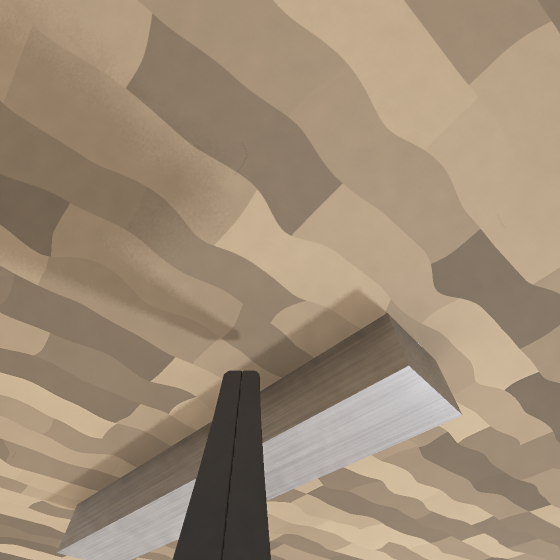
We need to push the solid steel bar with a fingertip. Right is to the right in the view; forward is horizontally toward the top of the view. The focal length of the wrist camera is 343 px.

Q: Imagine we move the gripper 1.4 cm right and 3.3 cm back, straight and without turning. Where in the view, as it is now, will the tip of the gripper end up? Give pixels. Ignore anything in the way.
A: (280, 425)

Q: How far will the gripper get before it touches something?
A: About 1.9 cm

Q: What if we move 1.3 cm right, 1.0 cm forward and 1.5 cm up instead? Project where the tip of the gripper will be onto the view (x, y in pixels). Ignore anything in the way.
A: (278, 391)

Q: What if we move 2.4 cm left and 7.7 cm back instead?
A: (203, 476)
